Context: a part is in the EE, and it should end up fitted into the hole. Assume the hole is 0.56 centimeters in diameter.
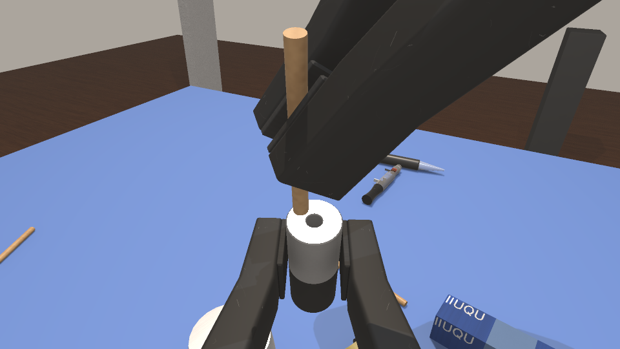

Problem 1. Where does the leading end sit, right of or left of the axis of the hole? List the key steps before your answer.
Leading end at (300, 209), hole at (314, 220)
Gap along the axis ≈ 17.2 mm
Pushed straight in, it lands at (301, 242)
Its miss has a component of 12.9 px left
Scale that way ≈ 2.96 px/mm
Offset = 12.9 / 2.96 = 4.4 mm
So: left
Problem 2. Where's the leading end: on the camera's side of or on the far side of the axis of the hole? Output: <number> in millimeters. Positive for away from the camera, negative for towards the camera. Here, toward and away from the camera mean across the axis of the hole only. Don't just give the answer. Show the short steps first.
Leading end at (300, 209), hole at (314, 220)
Gap along the axis ≈ 17.2 mm
Pushed straight in, it lands at (301, 242)
Its miss has a component of 22.2 px towards the camera
Scale that way ≈ 2.42 px/mm
Offset = 22.2 / 2.42 = 9.2 mm
So: -9.2
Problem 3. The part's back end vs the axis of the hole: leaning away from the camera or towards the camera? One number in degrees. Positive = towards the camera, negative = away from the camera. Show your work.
If it were straight, the part would be seen about 39° from end-on
It's seen about 38° from end-on
Its back end leans 39 - 38 = 1° towards the camera, so its leading end points away from the camera
So: 1
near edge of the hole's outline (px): (314, 227)
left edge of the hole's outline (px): (306, 220)
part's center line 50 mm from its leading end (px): (295, 53)
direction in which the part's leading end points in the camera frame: [0.00, 0.69, 0.73]
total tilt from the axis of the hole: 2°
